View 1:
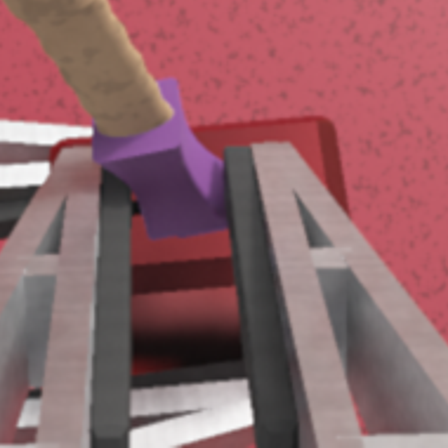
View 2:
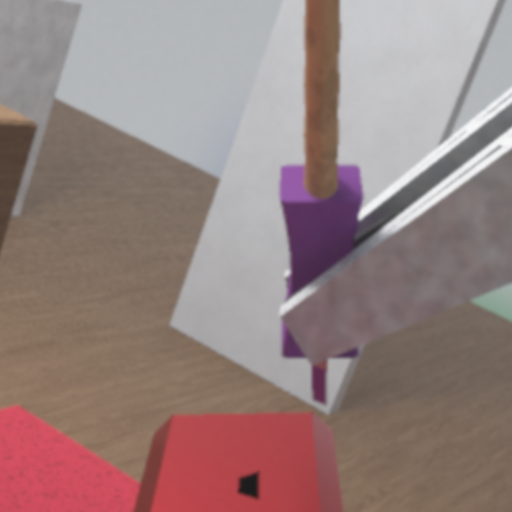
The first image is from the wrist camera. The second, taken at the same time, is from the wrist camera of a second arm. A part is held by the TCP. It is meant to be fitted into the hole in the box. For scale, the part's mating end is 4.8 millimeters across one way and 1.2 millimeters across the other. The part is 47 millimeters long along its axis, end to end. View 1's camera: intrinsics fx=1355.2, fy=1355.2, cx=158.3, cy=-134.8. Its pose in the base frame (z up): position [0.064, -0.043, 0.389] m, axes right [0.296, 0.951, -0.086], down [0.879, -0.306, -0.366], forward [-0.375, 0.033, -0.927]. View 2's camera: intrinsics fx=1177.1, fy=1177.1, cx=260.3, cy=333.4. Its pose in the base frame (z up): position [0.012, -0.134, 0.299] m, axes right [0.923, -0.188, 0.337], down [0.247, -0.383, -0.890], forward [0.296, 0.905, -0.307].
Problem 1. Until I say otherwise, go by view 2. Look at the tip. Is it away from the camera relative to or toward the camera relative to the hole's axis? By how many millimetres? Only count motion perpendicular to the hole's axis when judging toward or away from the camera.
5.1 mm away

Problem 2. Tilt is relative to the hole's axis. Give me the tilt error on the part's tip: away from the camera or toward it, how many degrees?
Away from the camera, 13°

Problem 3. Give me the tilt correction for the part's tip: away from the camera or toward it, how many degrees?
Toward the camera, 13°
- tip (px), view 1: (204,228)
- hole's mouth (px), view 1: (149,206)
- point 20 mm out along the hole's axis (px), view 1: (130,90)
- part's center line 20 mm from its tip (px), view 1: (132,116)
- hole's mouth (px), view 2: (248,485)
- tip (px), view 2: (318,391)
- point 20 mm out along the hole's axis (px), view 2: (241,252)
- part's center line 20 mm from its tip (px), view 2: (320,175)
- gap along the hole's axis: 6.4 mm
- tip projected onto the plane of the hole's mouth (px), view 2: (319,459)
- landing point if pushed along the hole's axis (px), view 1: (208,261)

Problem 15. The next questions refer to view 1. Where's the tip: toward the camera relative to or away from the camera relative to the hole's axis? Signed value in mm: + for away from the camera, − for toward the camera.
-6.5

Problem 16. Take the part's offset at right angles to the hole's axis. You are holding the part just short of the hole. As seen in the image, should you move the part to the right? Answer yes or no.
No
